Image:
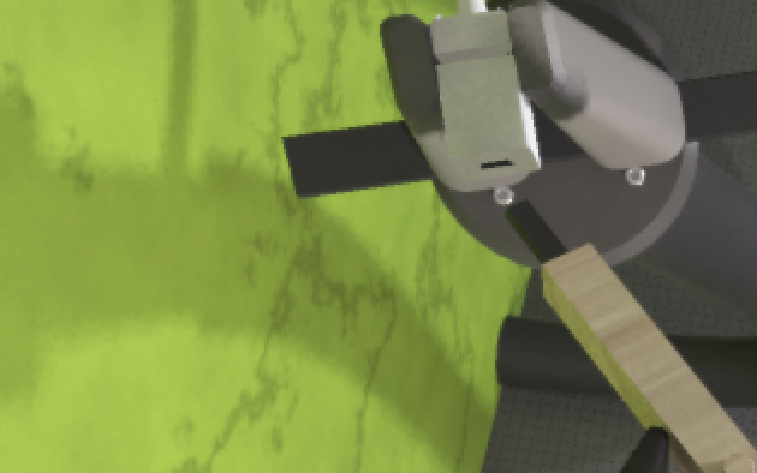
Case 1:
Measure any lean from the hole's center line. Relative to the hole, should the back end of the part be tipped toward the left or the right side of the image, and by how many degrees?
Toward the left side, 24 degrees
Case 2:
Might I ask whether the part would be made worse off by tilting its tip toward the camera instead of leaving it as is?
No
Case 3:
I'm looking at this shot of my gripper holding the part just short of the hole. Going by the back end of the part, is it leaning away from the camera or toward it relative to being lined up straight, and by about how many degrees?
Toward the camera, 17°
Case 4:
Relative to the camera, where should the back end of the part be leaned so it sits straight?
Away from the camera
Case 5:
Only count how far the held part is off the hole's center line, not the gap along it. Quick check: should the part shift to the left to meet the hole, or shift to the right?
It should shift to the left.
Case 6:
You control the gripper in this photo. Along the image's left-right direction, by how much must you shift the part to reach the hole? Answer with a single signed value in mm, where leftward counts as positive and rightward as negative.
+2.1 mm
